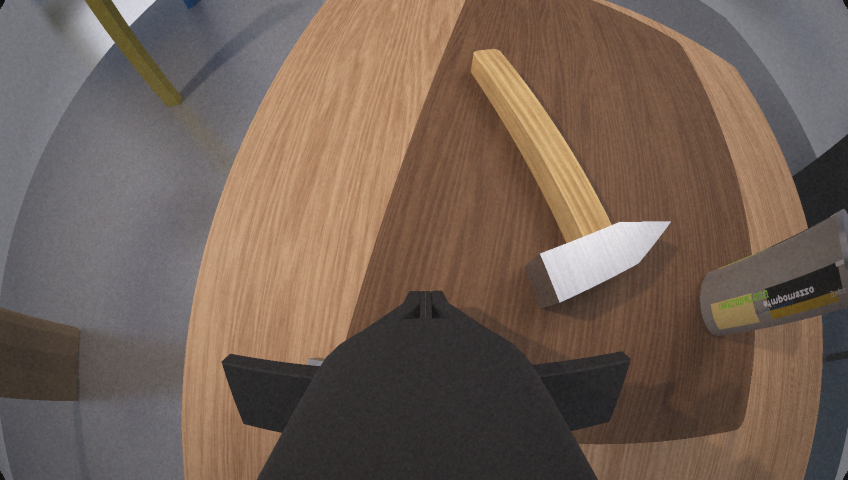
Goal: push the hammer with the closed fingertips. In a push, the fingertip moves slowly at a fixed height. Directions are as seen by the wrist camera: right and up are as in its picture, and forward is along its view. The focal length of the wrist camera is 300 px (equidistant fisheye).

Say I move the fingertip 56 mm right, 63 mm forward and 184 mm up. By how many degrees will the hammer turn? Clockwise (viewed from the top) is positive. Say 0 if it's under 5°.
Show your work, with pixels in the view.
The push goes from (425, 303) to (492, 58).
In the view, it goes mostly up.
The center of mass is at (591, 244).
The push's line passes left of the center of mass.
Pushing up, left of the center of mass, turns it clockwise.
Answer: 9
